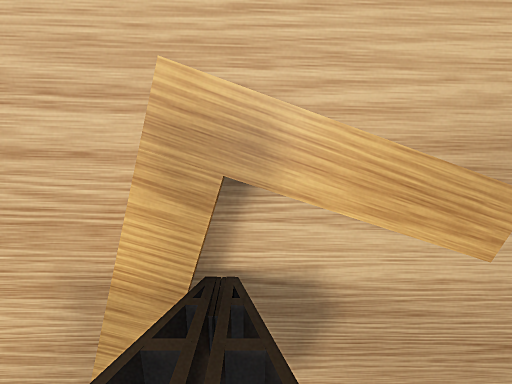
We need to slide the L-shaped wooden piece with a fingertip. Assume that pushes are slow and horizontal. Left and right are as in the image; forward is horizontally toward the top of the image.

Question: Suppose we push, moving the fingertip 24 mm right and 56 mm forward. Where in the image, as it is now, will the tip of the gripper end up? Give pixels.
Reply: (294, 131)

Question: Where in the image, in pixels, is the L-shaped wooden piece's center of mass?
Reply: (252, 221)

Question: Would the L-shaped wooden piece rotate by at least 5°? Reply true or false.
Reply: false

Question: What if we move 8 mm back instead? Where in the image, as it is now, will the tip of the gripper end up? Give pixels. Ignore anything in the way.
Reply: (222, 311)

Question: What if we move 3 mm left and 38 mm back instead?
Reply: (217, 374)

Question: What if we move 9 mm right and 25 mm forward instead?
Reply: (247, 230)

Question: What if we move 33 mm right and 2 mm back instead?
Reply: (312, 297)
